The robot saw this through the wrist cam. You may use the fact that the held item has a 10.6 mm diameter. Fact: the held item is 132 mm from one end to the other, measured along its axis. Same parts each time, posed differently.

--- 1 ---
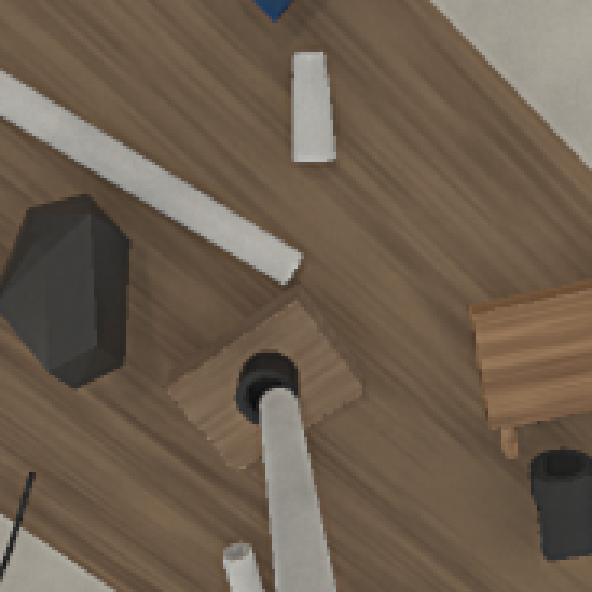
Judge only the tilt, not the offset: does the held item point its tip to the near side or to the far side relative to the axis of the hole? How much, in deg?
Far side, 5°
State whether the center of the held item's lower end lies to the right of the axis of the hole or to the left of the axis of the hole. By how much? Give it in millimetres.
Right, 3.6 mm
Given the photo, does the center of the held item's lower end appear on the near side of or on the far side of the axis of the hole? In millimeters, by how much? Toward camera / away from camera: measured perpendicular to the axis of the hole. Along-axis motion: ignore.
Near side, 2.1 mm
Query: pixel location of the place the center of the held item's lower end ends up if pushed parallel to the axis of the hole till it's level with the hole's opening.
x=280, y=393

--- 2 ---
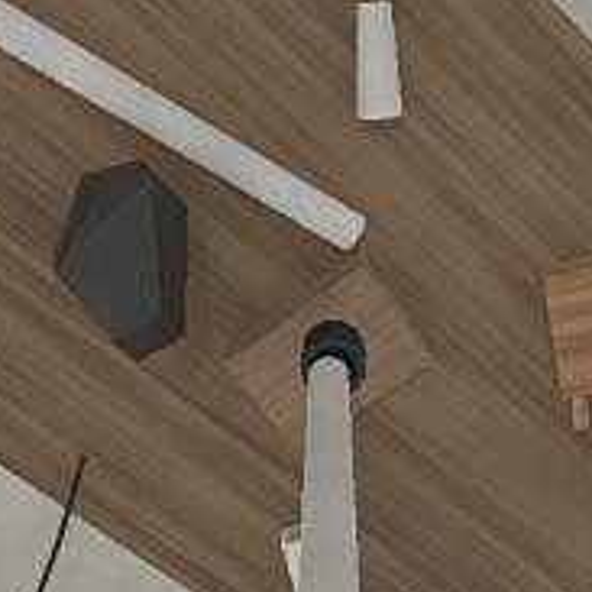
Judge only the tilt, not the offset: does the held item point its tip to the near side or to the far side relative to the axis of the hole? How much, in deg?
0°
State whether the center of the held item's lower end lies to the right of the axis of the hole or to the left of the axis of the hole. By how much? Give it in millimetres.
Left, 1.3 mm
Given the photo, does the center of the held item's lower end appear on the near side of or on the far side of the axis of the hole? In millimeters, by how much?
Far side, 1.6 mm
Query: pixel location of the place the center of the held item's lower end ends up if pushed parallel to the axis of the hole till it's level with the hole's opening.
x=328, y=373

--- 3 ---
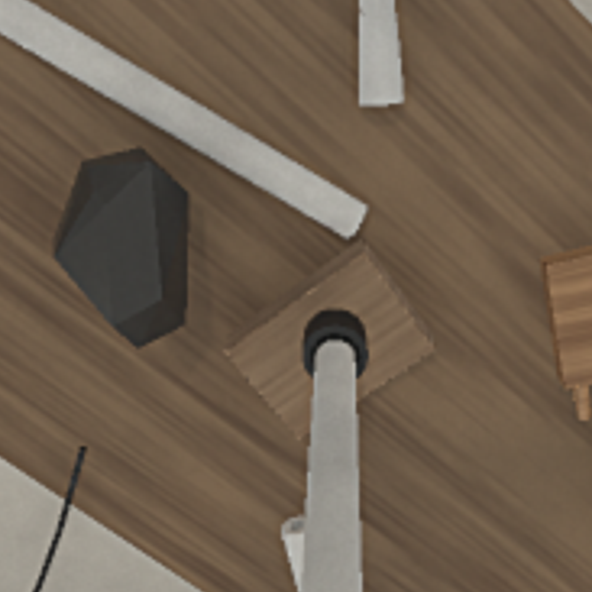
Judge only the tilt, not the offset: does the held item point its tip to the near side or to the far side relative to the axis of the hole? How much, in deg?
Near side, 3°
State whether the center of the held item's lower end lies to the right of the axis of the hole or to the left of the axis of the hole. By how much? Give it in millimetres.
0.0 mm
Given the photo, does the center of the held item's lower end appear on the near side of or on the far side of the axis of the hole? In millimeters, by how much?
0.0 mm
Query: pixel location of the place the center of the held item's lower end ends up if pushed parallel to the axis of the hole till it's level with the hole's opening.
x=335, y=356

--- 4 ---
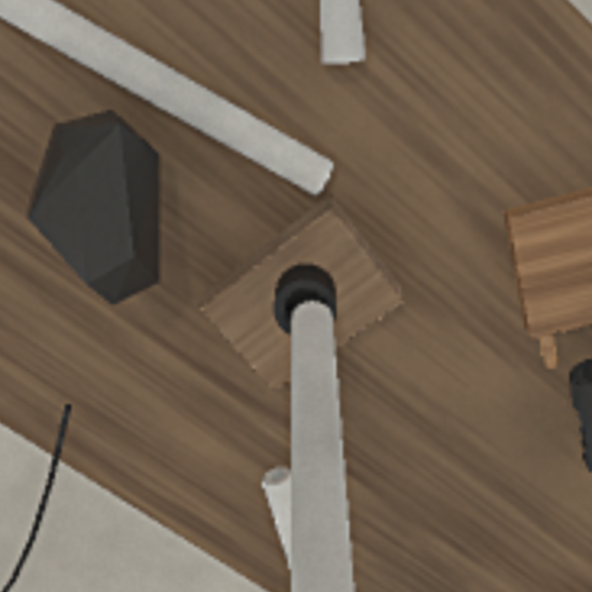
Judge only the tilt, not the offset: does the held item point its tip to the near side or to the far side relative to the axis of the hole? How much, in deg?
Near side, 6°
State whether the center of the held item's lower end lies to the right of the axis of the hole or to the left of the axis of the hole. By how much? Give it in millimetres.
Right, 2.0 mm
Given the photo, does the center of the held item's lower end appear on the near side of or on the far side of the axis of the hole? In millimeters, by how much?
Near side, 3.8 mm
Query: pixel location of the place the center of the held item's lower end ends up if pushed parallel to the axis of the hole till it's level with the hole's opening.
x=312, y=297

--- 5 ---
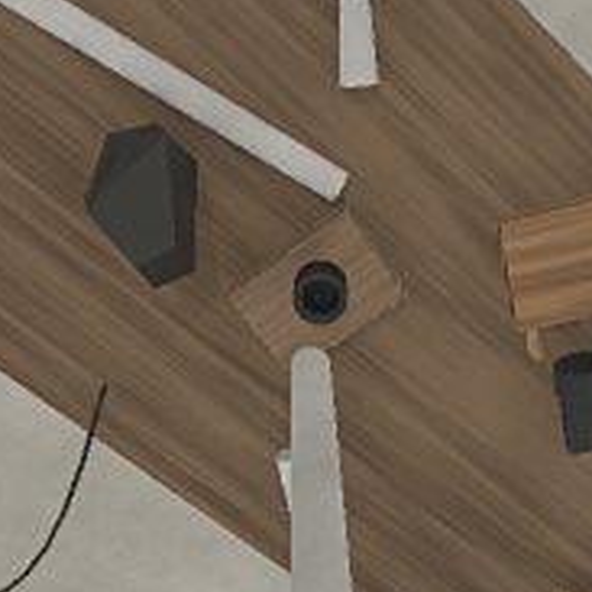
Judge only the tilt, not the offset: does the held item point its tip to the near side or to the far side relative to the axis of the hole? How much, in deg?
Near side, 1°
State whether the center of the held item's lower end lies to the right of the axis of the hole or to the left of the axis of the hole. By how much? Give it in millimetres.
Left, 2.3 mm
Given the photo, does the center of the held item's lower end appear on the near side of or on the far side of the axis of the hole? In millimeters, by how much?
Far side, 1.9 mm
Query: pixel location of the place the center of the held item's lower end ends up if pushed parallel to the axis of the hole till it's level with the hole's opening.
x=313, y=304
